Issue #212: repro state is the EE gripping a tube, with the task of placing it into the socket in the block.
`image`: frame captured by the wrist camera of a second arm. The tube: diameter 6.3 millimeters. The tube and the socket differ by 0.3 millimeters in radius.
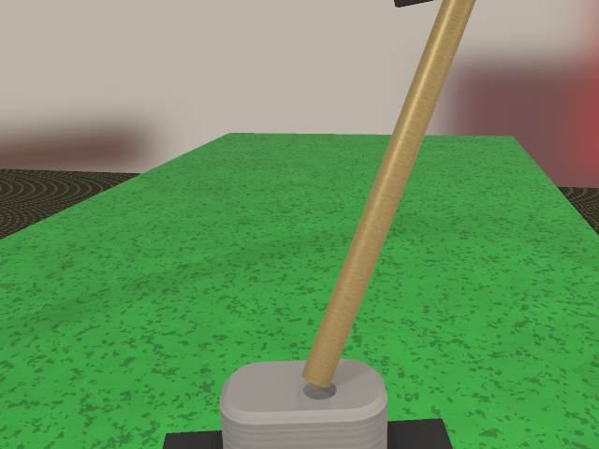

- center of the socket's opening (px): (320, 389)
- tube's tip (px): (315, 380)
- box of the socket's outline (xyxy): [303, 380, 336, 399]
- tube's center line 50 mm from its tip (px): (399, 157)
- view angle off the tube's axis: 73°
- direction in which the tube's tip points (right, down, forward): [-0.35, 0.94, 0.03]
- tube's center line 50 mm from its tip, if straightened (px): (306, 141)

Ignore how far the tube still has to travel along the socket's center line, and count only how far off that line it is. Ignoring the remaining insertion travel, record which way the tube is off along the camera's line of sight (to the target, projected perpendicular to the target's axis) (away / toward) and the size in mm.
Away, 1.3 mm

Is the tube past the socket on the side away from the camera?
Yes

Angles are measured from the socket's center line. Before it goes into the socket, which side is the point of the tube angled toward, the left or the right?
It's angled toward the left.

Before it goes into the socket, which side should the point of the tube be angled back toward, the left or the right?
It should be angled back toward the right.

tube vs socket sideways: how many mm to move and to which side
0.8 mm, right

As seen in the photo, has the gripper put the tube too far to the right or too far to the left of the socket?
It has put it too far to the left.

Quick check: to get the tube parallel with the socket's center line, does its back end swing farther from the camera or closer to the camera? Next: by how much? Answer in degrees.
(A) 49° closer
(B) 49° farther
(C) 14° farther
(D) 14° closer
D

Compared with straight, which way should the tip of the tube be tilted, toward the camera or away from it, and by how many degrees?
Away from the camera, 14°
